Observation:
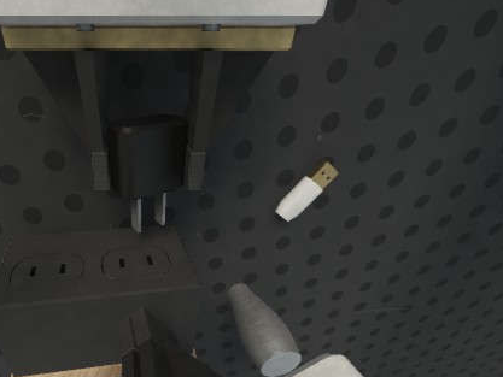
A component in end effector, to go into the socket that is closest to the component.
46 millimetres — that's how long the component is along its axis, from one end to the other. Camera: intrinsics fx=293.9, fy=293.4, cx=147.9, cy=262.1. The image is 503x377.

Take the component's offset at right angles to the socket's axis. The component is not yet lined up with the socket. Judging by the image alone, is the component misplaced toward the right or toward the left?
Toward the right

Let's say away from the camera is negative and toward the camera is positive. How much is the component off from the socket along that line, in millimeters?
-12 mm

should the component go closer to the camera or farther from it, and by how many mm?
closer to the camera, 12 mm

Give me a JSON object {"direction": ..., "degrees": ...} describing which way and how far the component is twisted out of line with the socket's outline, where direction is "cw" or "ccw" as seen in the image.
{"direction": "ccw", "degrees": 22}

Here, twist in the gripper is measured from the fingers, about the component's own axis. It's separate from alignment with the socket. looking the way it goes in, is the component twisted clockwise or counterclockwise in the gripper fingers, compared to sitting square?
counterclockwise

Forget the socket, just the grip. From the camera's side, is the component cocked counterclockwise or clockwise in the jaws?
counterclockwise
